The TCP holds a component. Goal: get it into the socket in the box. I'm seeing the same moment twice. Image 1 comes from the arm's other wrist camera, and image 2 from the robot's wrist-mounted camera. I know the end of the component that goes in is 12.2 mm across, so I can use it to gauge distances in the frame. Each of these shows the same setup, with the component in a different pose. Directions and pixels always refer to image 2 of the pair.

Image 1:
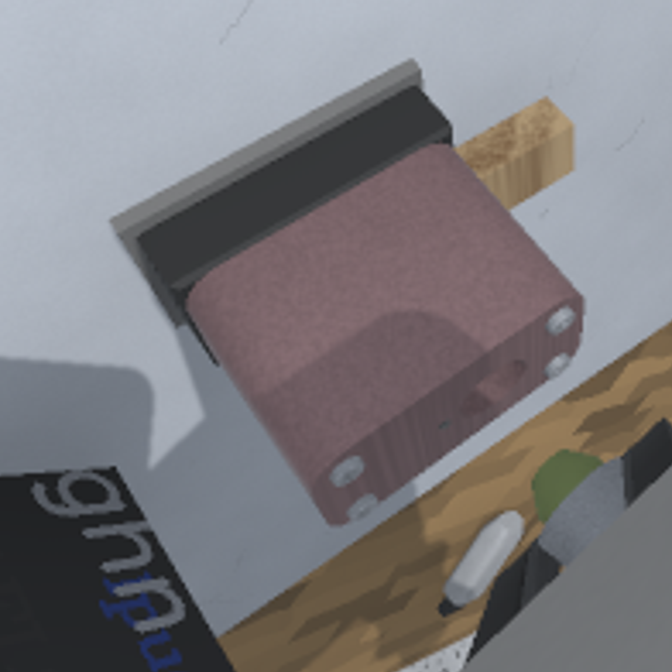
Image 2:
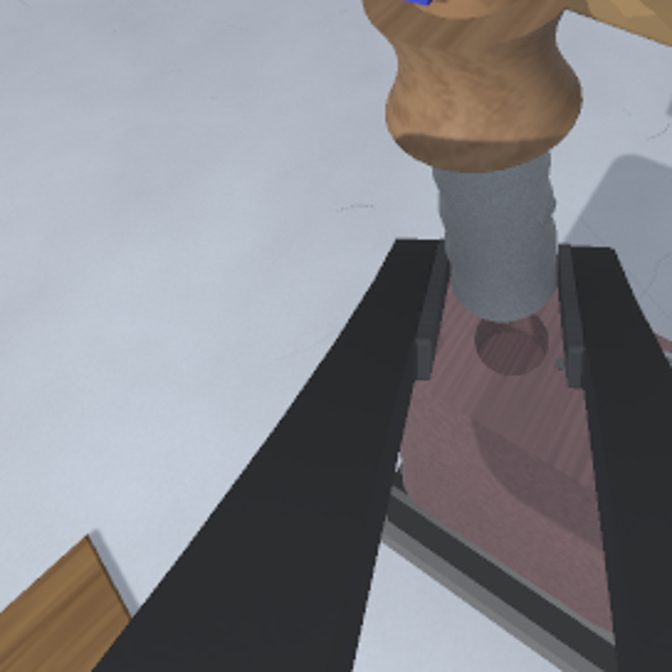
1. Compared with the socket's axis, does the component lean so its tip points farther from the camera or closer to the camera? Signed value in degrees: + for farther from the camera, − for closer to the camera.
1
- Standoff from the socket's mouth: 17 mm

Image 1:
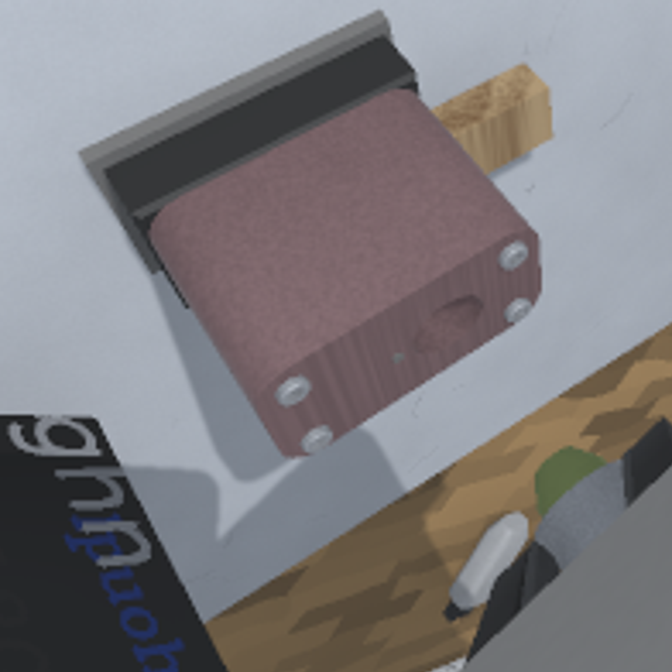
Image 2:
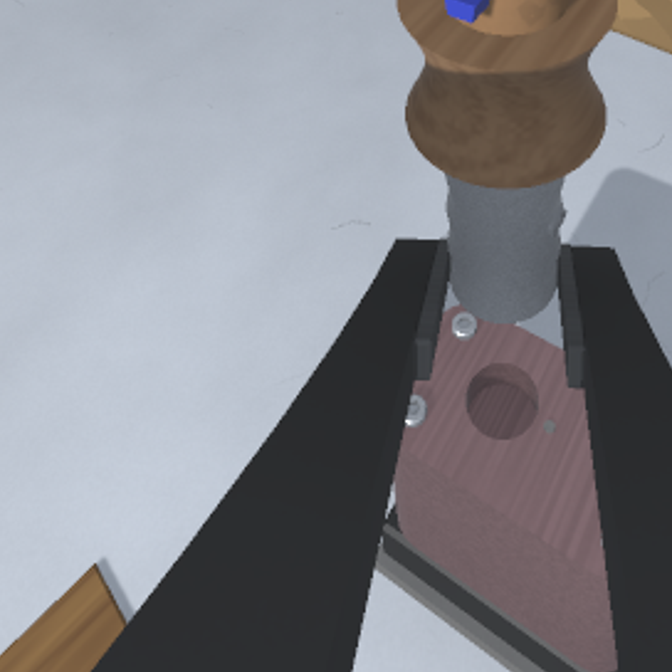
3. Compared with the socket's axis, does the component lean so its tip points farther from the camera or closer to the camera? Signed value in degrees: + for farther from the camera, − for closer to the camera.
0
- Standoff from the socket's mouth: 29 mm

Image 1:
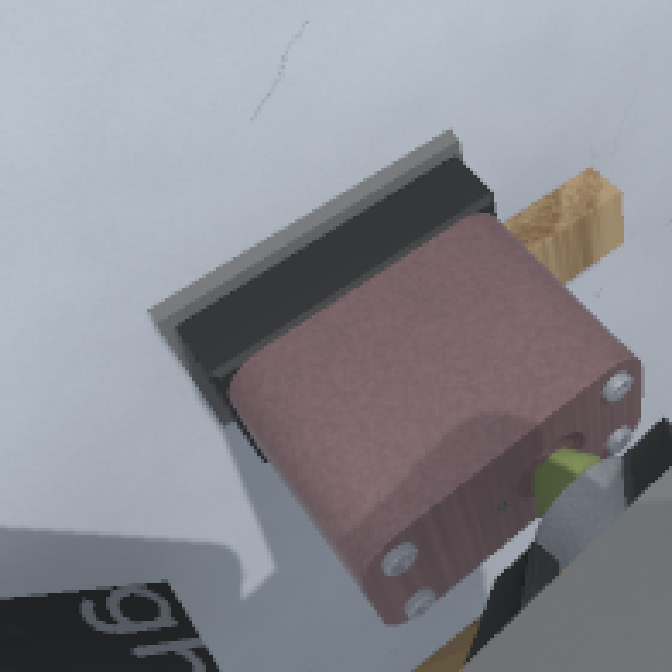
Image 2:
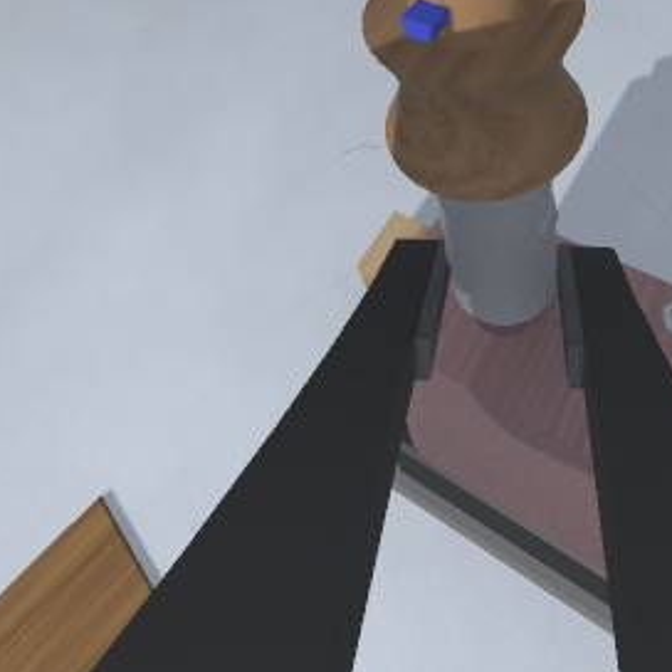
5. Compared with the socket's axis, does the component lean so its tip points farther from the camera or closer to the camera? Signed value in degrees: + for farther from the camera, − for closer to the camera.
0
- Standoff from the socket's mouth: 0 mm

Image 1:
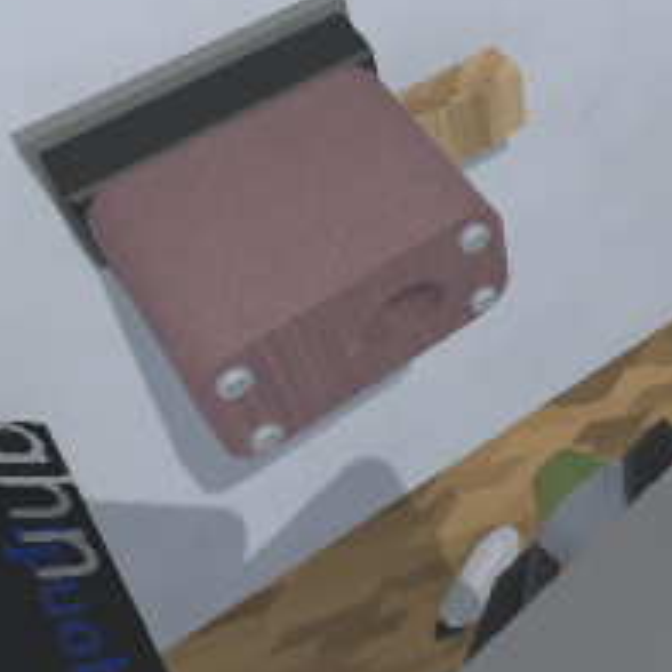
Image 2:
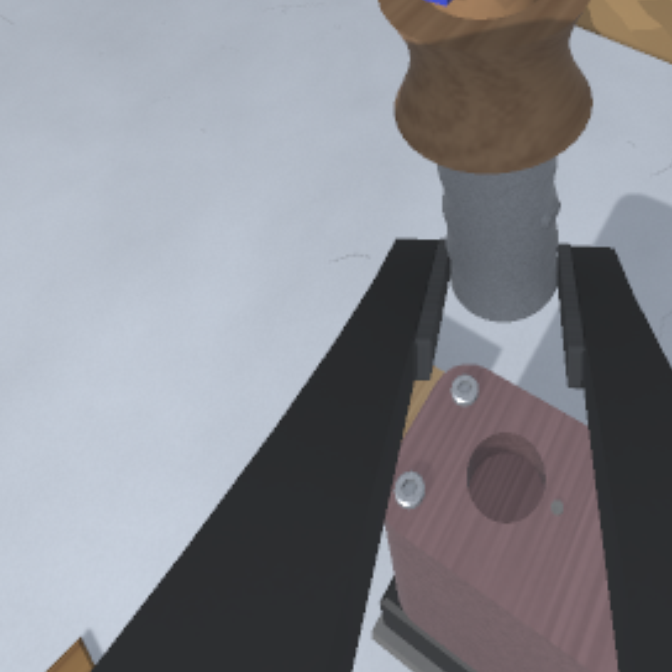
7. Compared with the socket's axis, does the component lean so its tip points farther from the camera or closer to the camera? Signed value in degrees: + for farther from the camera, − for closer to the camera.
-4
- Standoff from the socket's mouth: 29 mm

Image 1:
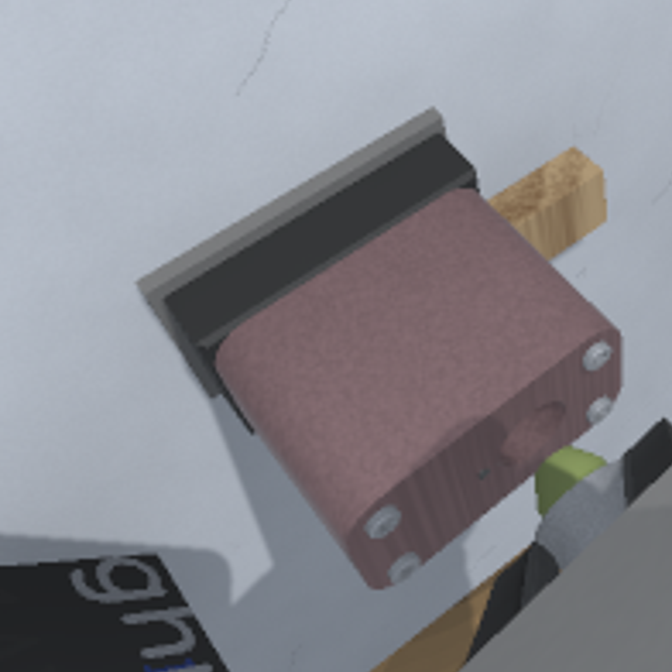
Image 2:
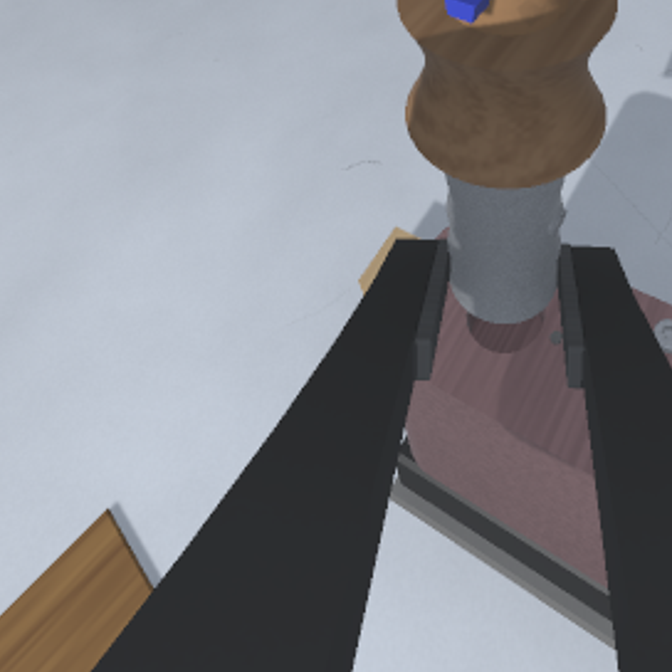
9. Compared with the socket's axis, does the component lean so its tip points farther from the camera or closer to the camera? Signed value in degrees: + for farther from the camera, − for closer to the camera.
-1
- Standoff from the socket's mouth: 6 mm

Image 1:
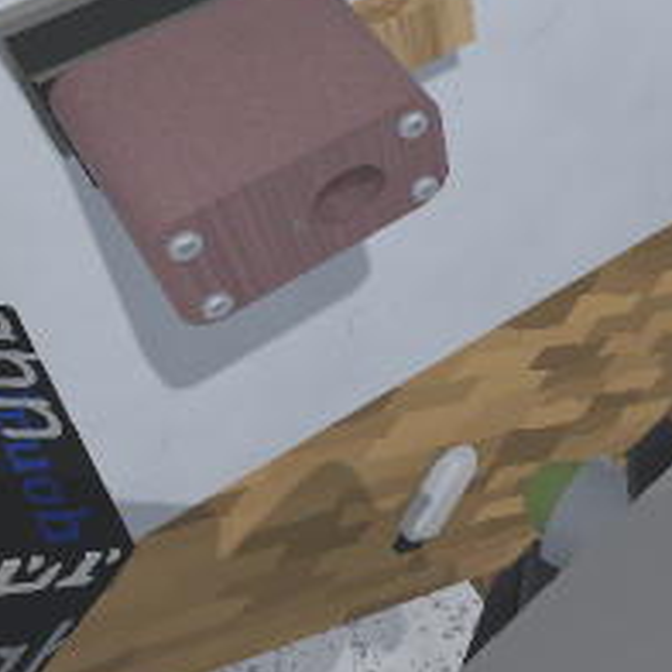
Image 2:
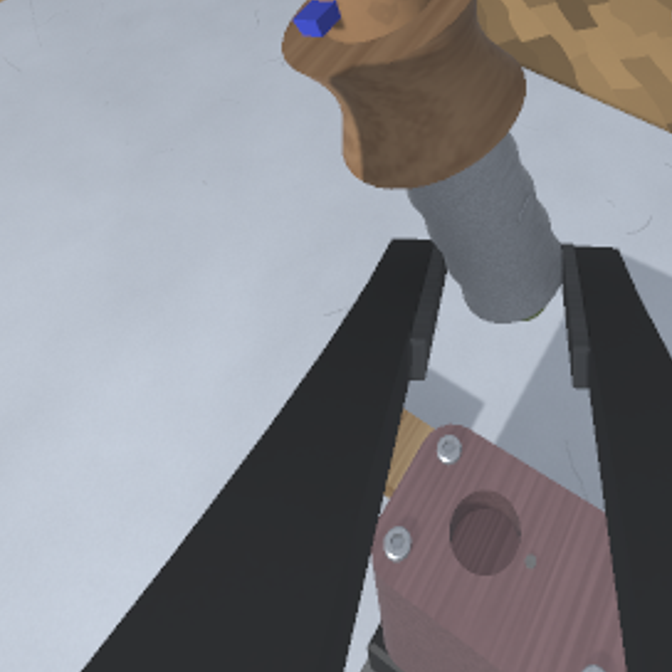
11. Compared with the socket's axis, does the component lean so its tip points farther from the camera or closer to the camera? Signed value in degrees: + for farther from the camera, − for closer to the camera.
-2
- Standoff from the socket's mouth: 54 mm
